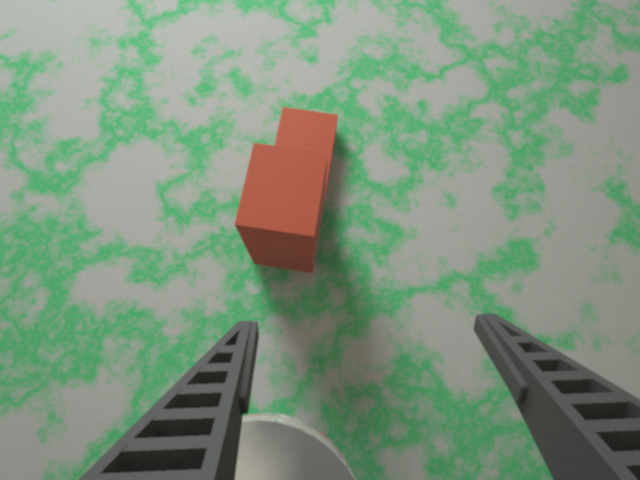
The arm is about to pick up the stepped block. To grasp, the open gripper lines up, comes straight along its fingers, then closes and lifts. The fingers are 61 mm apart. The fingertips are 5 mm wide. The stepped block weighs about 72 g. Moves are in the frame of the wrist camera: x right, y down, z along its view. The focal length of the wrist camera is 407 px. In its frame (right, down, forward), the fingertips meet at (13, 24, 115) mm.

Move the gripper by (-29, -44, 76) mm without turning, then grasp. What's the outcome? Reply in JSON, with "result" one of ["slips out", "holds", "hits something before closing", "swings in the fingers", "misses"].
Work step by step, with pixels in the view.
Open fingertips: (220, 199) and (351, 196)
Their height above the table: 25 mm
Way in: clear.
The fingers overlap it by 43 mm from their tips.
Width at the pads: 34 mm
Once gripped, the pads press on it head-on.
Weight: about 72 g
Center of mass: (291, 198)
The pads can hold that.
Answer: {"result": "holds"}
